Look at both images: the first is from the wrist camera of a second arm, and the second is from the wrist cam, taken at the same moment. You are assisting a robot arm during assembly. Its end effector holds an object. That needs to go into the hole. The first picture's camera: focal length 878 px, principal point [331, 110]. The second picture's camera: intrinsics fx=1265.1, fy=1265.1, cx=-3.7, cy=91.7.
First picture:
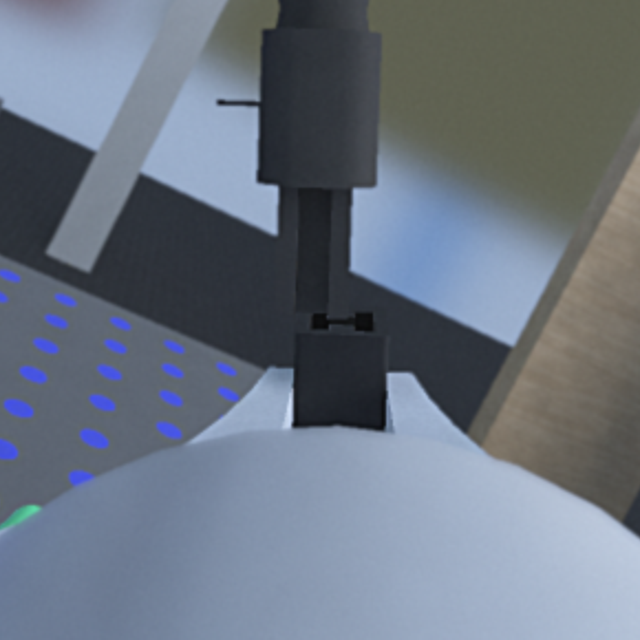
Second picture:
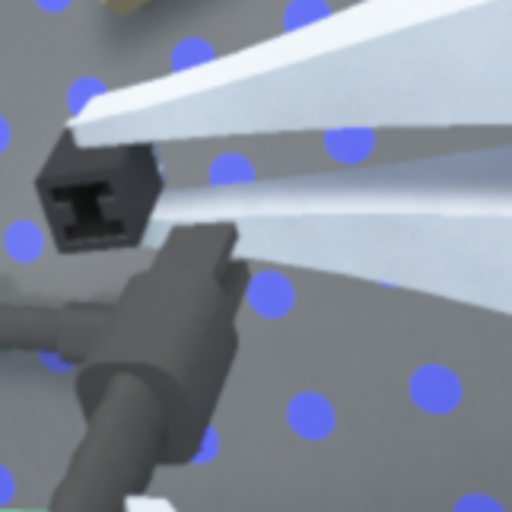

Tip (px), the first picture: [312, 309]
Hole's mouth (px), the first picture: [342, 319]
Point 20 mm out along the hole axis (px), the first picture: [346, 211]
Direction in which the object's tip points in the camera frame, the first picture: [-0.04, 1.00, 0.00]
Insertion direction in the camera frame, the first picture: [-0.03, 1.00, 0.09]
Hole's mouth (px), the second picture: [87, 212]
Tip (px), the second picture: [212, 249]
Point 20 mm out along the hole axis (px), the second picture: [56, 274]
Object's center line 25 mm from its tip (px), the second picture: [171, 339]
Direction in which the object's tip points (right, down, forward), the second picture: [0.39, -0.45, 0.81]
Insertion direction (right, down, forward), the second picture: [0.31, -0.44, 0.84]
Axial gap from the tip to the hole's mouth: 9.3 mm
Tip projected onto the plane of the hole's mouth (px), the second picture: [221, 220]
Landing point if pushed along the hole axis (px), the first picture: [310, 367]
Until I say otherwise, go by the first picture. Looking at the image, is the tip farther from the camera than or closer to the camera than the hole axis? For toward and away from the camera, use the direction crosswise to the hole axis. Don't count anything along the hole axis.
Closer
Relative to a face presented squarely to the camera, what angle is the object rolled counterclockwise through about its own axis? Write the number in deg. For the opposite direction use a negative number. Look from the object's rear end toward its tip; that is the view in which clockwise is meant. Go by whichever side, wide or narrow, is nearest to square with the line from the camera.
-2
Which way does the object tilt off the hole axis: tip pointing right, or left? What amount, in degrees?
0°
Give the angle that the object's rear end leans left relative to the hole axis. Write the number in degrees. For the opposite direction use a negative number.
0
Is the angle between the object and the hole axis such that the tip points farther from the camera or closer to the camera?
Closer
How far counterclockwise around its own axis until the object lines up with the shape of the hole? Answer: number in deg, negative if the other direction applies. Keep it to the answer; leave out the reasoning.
0
